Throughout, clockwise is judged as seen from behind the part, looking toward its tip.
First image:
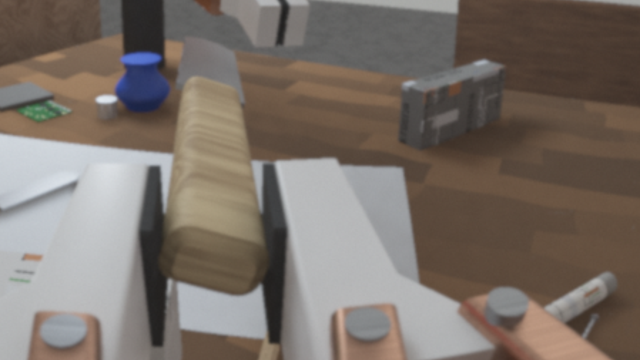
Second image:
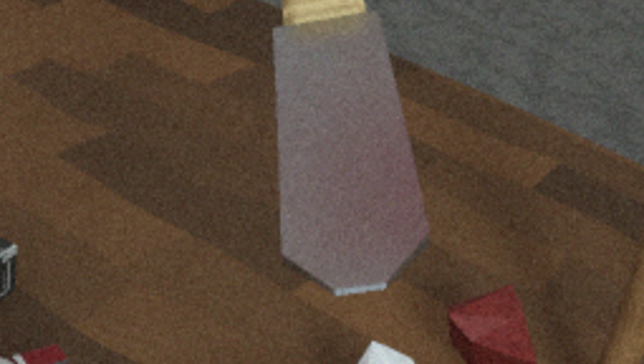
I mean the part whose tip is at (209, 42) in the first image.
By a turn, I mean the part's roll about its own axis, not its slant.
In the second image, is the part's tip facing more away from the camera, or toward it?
Toward
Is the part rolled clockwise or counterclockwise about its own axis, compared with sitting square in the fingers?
Clockwise
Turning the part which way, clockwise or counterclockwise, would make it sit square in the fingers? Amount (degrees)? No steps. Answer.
19° counterclockwise
